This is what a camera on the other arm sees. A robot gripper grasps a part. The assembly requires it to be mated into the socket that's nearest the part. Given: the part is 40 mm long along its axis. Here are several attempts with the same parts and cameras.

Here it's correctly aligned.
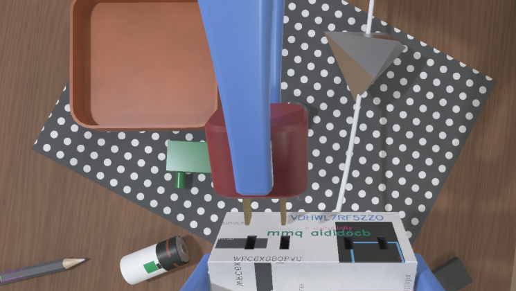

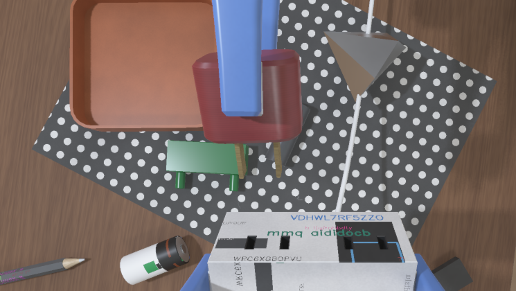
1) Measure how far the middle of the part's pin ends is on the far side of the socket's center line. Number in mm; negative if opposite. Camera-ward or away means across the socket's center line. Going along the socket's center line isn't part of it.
4.6
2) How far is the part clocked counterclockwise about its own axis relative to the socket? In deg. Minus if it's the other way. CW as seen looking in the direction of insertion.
0
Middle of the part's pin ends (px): (261, 174)
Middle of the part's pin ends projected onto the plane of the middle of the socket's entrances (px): (265, 235)
